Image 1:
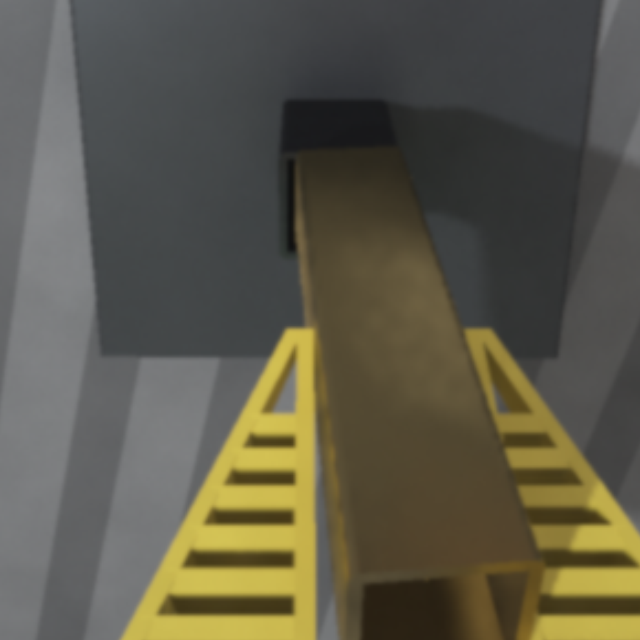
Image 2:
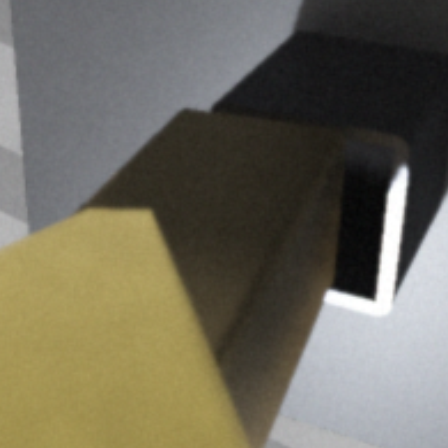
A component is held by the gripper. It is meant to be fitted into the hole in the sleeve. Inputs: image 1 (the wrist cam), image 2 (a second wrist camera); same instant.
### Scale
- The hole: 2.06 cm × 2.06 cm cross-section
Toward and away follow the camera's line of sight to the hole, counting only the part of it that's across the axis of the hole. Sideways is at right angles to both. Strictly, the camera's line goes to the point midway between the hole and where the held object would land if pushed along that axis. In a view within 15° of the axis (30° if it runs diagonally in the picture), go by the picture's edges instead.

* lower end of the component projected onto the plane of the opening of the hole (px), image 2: (263, 188)
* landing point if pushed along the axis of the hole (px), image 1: (347, 185)
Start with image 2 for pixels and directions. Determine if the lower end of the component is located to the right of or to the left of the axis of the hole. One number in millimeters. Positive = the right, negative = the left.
-4.8
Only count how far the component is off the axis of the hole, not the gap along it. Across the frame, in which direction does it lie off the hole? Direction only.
left
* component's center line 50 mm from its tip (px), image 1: (395, 414)
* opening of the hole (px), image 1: (338, 207)
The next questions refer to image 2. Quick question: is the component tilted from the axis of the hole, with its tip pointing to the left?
yes
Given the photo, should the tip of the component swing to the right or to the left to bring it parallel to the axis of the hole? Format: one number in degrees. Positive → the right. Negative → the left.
4
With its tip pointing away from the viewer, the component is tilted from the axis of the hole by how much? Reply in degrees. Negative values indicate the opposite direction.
7
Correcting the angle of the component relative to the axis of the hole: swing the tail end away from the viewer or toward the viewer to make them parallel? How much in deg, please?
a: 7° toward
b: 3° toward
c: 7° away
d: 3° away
c
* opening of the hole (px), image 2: (300, 209)
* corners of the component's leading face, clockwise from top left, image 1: (296, 150), (402, 146), (397, 232), (296, 237)
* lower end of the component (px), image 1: (348, 192)
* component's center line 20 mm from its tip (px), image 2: (201, 279)
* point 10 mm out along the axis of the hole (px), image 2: (268, 250)
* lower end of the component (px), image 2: (254, 199)
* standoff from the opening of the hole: 2.7 mm
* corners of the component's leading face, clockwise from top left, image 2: (176, 106), (348, 131), (332, 289), (172, 258)
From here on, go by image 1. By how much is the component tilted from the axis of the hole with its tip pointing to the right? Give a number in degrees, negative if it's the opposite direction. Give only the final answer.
-4
